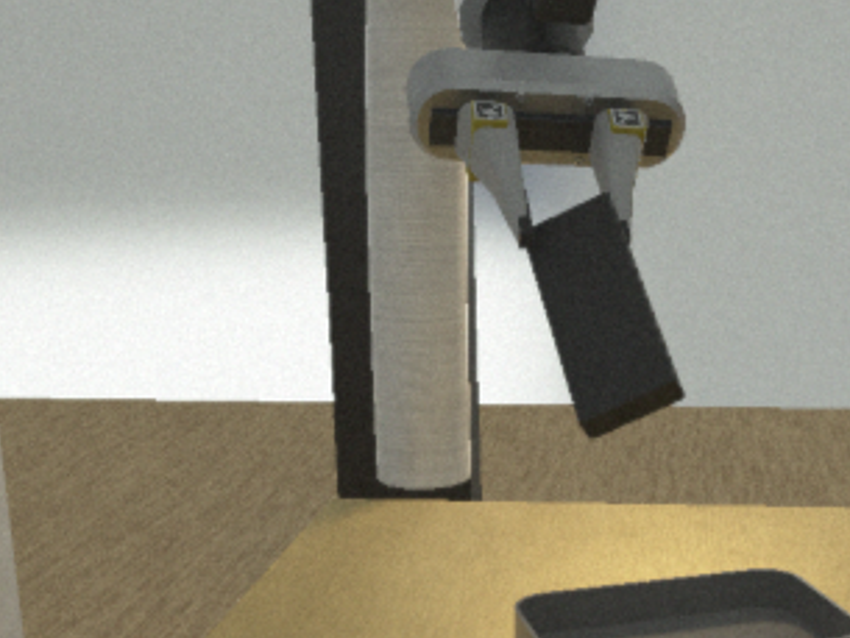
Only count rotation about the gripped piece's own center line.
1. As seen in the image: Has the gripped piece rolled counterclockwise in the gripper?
yes
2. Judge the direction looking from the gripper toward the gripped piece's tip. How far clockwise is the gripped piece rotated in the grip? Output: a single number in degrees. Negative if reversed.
31.0
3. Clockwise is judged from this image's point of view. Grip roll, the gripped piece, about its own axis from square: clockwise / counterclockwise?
counterclockwise
